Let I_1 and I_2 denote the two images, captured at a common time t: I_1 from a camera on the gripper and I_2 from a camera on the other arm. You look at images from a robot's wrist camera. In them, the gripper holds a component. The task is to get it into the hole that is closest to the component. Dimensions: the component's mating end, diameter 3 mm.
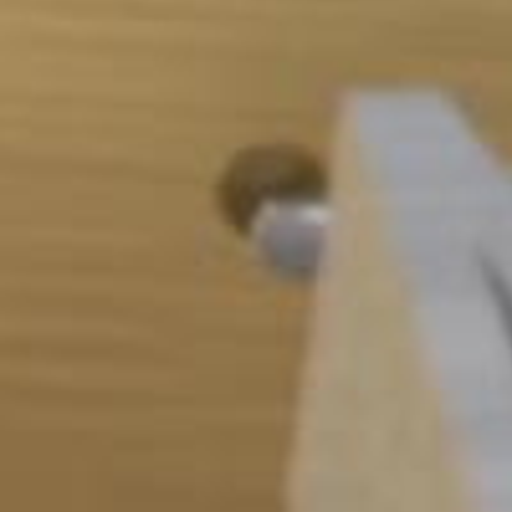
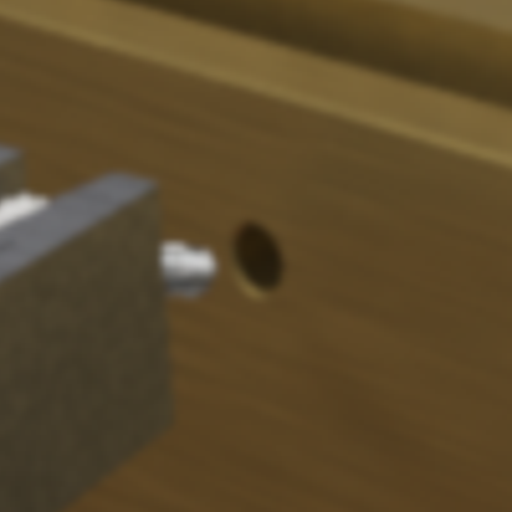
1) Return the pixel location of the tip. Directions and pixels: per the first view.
(286, 238)
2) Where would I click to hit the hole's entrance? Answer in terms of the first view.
(274, 198)
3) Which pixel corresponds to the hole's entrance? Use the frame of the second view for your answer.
(256, 259)
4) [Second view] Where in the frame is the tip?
(194, 272)
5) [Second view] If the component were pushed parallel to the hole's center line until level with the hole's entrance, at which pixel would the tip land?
(256, 255)
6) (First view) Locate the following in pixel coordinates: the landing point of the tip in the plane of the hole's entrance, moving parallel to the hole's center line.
(275, 191)
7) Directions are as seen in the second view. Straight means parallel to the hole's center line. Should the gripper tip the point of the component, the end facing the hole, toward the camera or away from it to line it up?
Toward the camera
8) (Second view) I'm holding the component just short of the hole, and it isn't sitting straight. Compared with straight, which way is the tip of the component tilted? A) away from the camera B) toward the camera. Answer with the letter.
A
